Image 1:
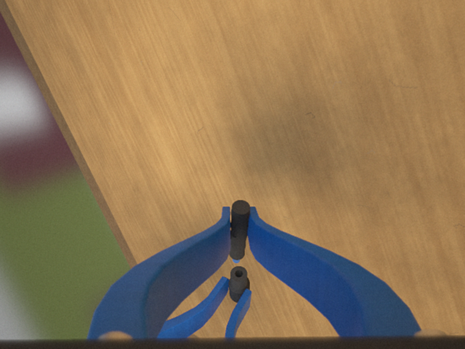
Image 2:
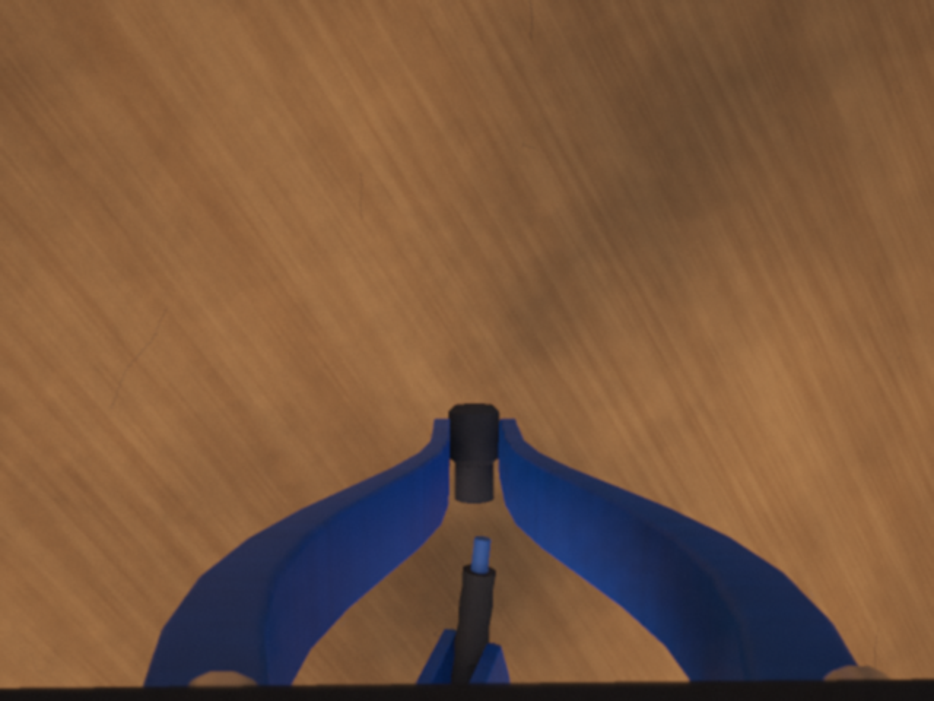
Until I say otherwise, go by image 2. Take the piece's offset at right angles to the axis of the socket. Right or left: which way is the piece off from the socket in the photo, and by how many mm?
Right, 2.0 mm

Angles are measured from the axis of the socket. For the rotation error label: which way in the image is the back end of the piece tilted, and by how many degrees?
Left, 6°

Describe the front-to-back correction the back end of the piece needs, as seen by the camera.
Leaning away from the camera

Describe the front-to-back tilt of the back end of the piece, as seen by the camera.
Leaning toward the camera

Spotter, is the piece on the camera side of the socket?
No
